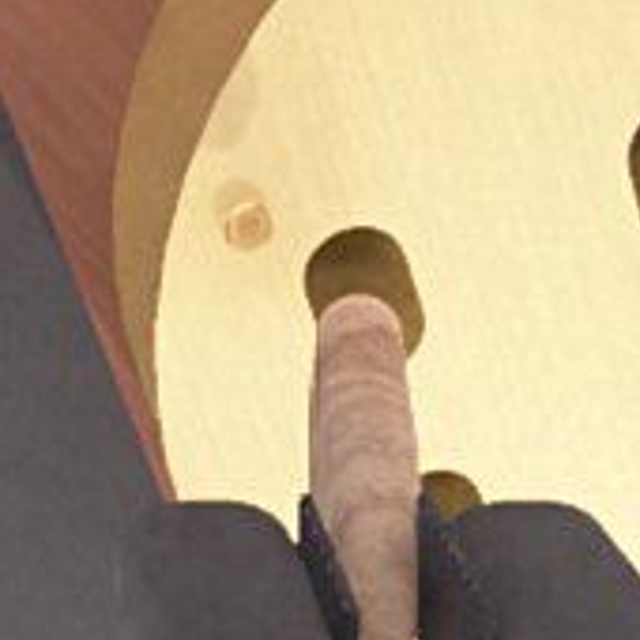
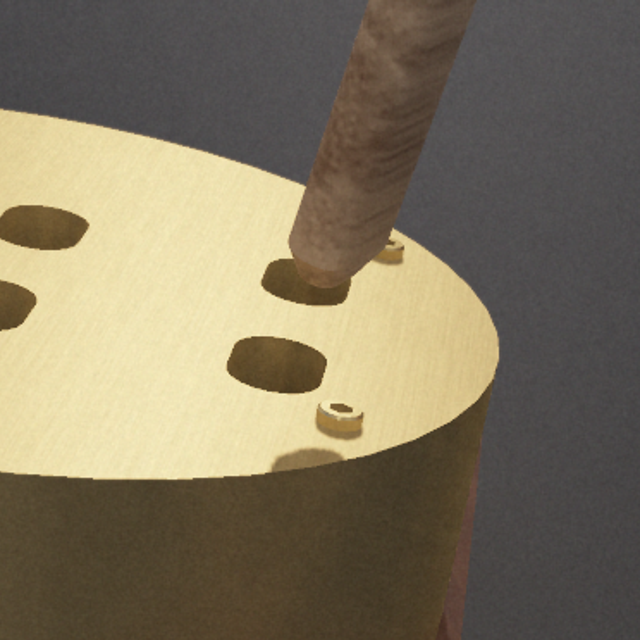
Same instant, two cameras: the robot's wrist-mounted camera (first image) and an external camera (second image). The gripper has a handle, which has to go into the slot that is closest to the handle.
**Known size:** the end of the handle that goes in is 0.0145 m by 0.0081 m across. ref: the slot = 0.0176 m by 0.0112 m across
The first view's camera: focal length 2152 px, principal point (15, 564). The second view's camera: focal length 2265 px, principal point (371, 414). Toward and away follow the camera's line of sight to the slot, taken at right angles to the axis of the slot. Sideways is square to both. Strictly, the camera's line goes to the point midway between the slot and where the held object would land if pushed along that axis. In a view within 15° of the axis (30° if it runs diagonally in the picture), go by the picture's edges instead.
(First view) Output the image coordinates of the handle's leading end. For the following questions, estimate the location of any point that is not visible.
(353, 355)

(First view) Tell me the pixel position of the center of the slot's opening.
(364, 303)

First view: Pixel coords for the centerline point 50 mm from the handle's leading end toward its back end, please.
(367, 536)

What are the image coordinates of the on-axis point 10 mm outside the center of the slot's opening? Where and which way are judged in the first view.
(387, 342)

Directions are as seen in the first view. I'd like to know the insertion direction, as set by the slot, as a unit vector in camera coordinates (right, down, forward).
[-0.08, -0.50, 0.86]

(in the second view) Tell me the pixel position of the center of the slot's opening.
(277, 364)

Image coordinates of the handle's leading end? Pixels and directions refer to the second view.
(327, 270)

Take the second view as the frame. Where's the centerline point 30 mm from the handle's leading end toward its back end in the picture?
(409, 40)

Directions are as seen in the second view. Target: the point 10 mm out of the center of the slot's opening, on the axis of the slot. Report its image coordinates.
(291, 284)

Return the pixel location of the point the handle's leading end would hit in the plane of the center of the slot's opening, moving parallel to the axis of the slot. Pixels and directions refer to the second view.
(308, 375)

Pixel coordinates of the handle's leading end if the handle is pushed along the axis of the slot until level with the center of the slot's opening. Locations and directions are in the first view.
(325, 304)

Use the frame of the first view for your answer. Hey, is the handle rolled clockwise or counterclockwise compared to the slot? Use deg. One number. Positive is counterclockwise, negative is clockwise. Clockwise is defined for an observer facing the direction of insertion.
-25

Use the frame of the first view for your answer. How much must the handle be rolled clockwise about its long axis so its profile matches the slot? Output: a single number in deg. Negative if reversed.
-25

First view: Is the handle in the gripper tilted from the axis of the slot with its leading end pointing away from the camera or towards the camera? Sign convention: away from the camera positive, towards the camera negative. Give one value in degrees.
13

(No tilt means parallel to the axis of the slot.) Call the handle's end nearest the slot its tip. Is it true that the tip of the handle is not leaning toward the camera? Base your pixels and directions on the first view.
Yes

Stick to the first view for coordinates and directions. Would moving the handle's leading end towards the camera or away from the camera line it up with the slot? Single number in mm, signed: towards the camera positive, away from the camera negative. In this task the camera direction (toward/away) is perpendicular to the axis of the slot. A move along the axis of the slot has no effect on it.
-2.1

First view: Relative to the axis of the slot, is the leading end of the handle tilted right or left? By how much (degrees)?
right, 6 degrees

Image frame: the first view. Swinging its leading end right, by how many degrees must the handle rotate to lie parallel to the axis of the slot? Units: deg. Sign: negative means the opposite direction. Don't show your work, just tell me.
-6

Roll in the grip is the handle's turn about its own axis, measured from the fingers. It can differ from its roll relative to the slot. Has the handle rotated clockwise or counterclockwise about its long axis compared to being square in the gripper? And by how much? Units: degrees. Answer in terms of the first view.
clockwise, 4 degrees

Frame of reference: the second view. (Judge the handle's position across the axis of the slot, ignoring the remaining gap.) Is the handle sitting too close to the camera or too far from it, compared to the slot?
Too close

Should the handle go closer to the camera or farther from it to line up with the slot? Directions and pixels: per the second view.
Farther
